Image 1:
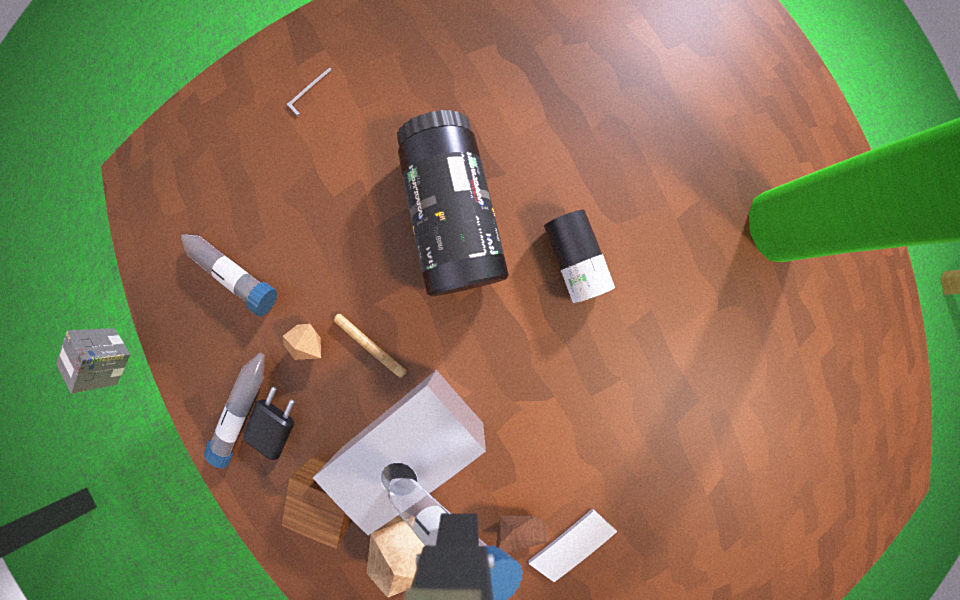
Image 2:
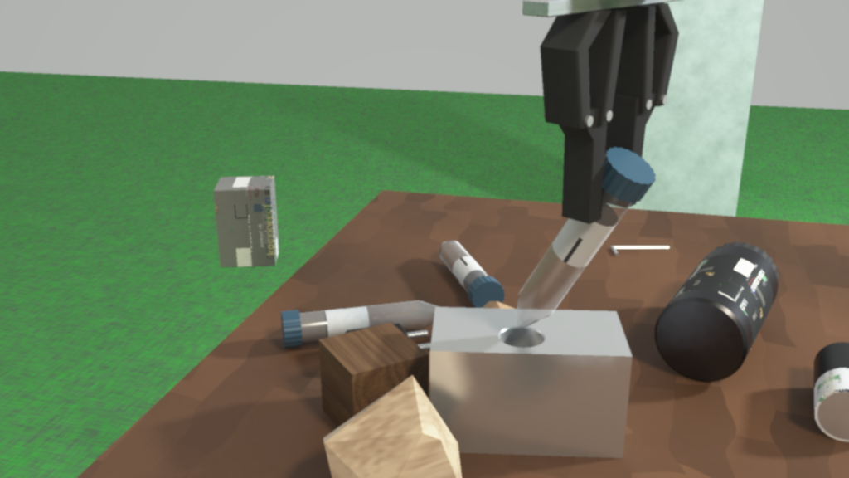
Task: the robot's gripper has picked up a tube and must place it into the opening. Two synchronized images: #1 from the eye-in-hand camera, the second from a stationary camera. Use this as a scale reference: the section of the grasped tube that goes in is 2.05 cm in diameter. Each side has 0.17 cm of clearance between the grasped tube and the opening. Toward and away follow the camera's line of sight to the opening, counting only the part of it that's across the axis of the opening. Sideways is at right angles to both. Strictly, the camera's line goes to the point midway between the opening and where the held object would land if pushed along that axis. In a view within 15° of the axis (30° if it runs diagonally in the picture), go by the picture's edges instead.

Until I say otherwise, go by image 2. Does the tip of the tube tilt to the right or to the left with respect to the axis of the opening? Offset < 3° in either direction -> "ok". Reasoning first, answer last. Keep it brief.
Tip at [520, 324]
50 mm back along its center line: [564, 261]
If it were straight, that would be at [524, 237]
The difference has a component of 40.6 px to the right
At about 1.97 px/mm, that's 40.6 / 1.97 = 20.6 mm
Its rear end leans asin(20.6 / 50) = 24° that way, so its tip points to the left
Answer: Left
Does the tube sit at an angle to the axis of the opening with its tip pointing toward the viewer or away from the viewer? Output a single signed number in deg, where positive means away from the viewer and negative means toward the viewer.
18
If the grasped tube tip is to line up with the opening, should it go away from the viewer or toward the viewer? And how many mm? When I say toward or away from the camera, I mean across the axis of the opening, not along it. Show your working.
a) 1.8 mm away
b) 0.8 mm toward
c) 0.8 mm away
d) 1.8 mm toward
Image 2: tip at [520, 324], opening at [521, 336]
Image 1: tip at [394, 482], opening at [398, 479]
Let g be the gap along the axis, d the offset away from image 2's camera, and s the offset to the right in image 2
s ≈ -0.8 mm
In image 2 it looks 6.5 mm out along the axis: 0.89 g + 0.45 d = 6.5
In image 1 it looks -2.0 mm across the axis (right is positive): -0.87 d + 0.5 s = -2.0
Solving: g = 6.4 mm, d = 1.8 mm
Answer: d
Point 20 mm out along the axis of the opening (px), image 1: [392, 493]
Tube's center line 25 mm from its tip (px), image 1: [408, 498]
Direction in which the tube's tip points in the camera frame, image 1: [-0.52, 0.03, 0.85]
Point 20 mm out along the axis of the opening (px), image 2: [523, 302]
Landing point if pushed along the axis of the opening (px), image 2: [520, 335]
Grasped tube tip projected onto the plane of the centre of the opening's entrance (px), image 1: [396, 478]
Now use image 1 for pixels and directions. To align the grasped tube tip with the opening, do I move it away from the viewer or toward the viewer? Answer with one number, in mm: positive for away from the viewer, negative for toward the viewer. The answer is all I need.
0.2
